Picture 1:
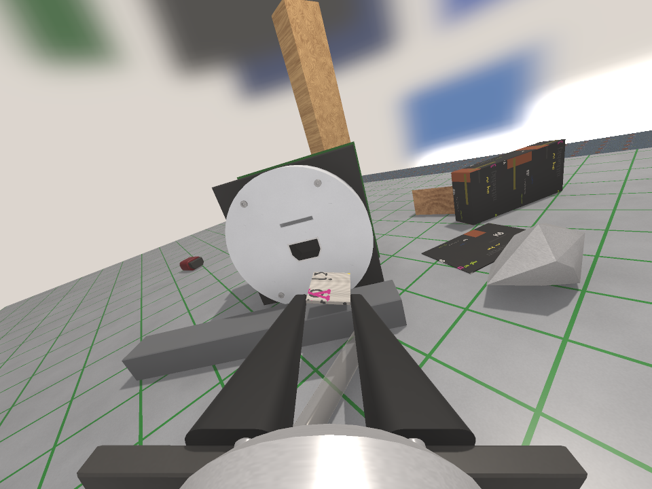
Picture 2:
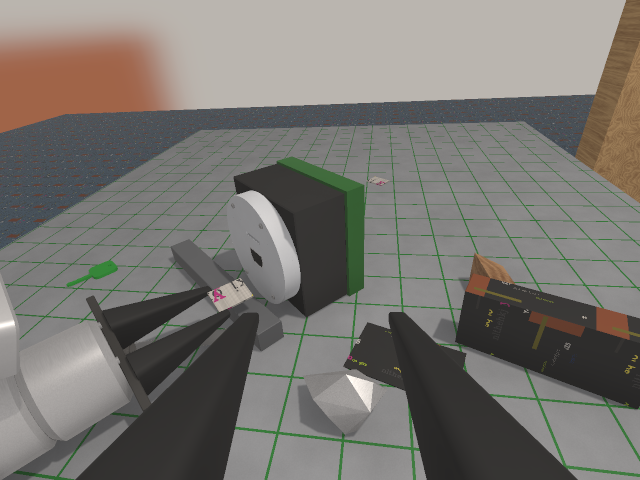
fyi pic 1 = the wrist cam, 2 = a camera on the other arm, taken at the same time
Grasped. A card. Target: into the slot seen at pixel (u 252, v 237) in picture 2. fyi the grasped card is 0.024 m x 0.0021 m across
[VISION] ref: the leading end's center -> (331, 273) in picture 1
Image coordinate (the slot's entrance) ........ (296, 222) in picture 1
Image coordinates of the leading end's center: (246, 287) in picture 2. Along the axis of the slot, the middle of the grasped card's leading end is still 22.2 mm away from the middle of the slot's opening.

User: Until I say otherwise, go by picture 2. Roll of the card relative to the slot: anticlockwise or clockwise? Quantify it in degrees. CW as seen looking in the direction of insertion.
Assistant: 15 degrees clockwise
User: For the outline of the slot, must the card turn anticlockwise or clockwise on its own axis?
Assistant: anticlockwise
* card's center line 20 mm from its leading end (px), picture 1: (329, 290)
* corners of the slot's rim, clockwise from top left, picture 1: (279, 224), (311, 216), (312, 219), (280, 227)
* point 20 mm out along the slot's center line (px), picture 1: (289, 231)
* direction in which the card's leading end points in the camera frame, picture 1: [0.09, -0.37, 0.92]
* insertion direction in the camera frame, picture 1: [0.09, -0.37, 0.92]
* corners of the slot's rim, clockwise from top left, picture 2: (246, 231), (259, 241), (259, 244), (247, 234)
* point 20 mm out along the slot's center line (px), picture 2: (232, 246)
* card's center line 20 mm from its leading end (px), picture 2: (226, 296)
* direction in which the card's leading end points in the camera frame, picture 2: [0.79, -0.36, 0.49]
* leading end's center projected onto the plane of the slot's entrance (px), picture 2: (268, 277)
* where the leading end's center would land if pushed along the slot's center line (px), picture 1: (333, 259)
